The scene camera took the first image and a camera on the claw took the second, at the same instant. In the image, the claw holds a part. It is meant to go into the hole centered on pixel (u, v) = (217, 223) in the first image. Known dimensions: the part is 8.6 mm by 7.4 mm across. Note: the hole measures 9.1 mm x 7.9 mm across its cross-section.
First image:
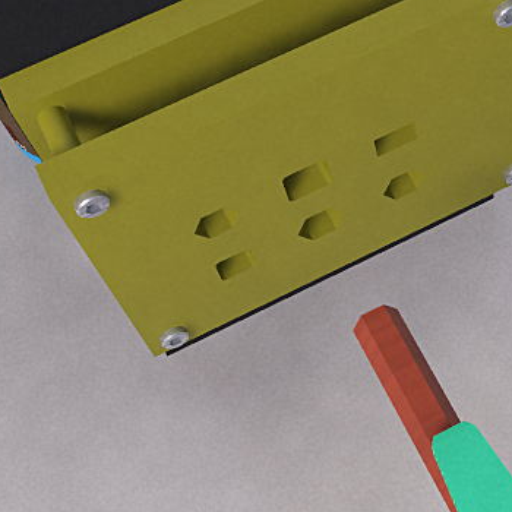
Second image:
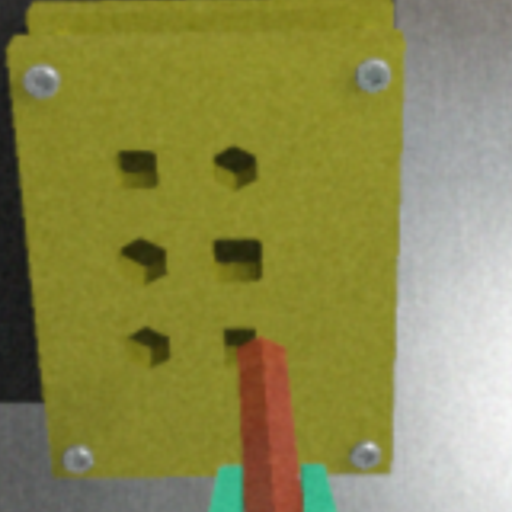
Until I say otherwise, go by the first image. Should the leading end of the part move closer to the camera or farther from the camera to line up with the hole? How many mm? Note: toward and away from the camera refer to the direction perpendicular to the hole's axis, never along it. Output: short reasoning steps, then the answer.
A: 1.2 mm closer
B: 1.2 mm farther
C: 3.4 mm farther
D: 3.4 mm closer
The first image: leading end at [375, 319], hole at [217, 223]
The second image: leading end at [261, 359], hole at [234, 168]
Let g be the gap along the axis, d the offset away from the first image's camera, and s the offset to the right in the first image
s ≈ 16.9 mm
In the first image it looks 26.8 mm out along the axis: 0.86 g + 0.52 d - 0.02 s = 26.8
In the second image it looks 5.4 mm across the axis (right is positive): -0.99 d + 0.12 s = 5.4
Solving: g = 33.6 mm, d = -3.4 mm
=> C
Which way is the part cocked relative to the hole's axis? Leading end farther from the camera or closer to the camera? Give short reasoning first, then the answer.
If it were straight, the part would be seen about 65° from end-on
It's seen about 63° from end-on
Its back end leans 65 - 63 = 2° closer to the camera, so its leading end points farther from the camera
=> Farther
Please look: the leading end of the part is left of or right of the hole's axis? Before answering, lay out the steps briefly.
Leading end at [375, 319], hole at [217, 223]
Gap along the axis ≈ 33.7 mm
Pushed straight in, it lands at [295, 173]
Its miss has a component of 92.6 px right
Scale that way ≈ 5.48 px/mm
Offset = 92.6 / 5.48 = 16.9 mm
=> Right
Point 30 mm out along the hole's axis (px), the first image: [283, 354]
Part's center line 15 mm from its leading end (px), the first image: [413, 388]
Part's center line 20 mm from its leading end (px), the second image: [267, 442]
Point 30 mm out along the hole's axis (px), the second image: [230, 253]
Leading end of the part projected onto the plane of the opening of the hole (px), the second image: [260, 251]
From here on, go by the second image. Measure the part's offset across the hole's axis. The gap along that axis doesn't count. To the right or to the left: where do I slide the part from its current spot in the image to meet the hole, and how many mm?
To the left, 4.9 mm
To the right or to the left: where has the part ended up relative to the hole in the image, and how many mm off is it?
To the right, 4.9 mm
